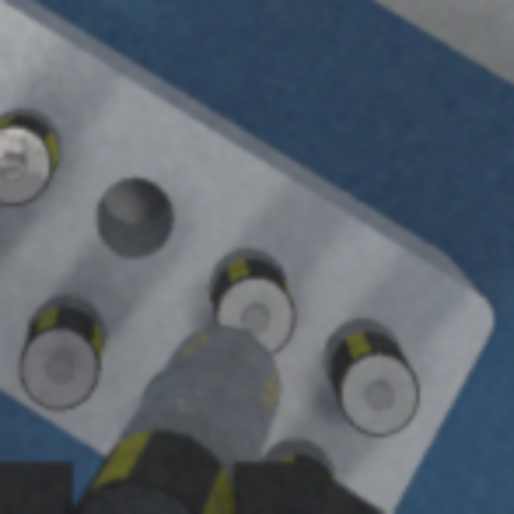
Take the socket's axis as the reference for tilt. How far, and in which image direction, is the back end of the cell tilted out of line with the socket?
10° to the left
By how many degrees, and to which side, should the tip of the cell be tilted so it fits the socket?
10° to the left
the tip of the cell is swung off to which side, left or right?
right
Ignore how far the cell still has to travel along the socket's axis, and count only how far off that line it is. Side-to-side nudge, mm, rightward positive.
-9 mm
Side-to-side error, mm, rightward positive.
9 mm
